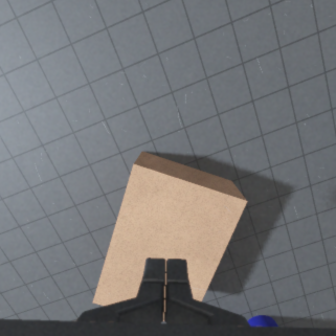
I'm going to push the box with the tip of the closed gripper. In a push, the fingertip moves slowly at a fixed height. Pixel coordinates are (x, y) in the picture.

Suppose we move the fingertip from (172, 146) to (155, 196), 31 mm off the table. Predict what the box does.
It slides, and turns counterclockwise by about 15° (seen from above).
